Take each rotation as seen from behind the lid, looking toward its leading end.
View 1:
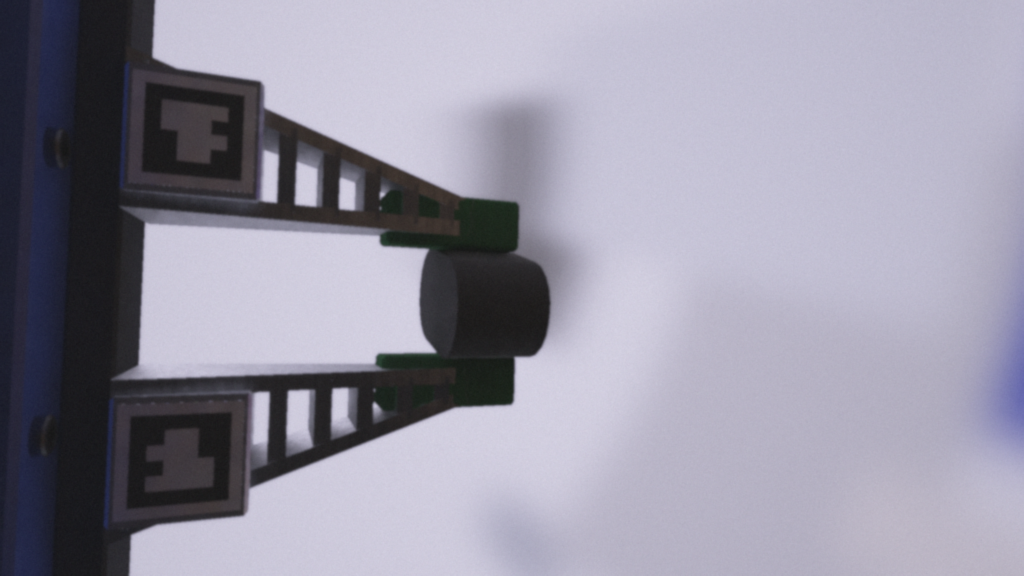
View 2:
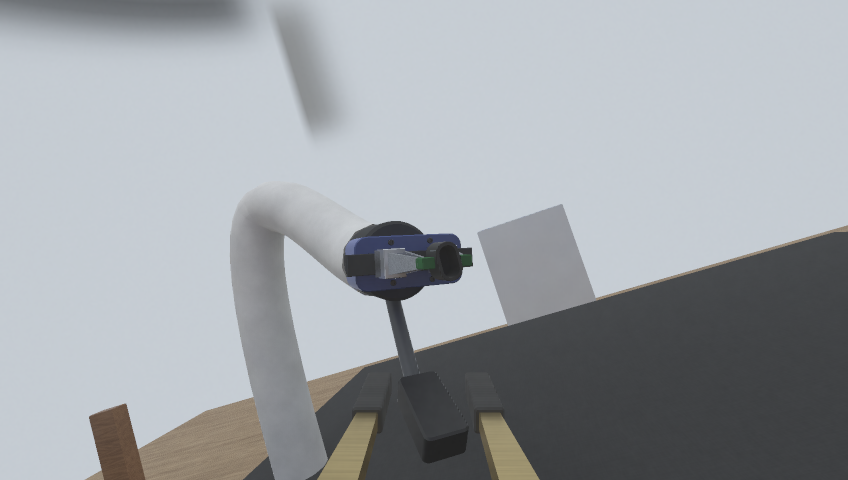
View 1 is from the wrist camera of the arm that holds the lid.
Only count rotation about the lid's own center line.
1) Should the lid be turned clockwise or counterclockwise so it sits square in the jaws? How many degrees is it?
13° counterclockwise
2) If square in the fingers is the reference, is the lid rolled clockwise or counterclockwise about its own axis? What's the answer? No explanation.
clockwise
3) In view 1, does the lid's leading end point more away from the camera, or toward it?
away
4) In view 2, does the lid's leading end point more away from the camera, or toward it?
toward
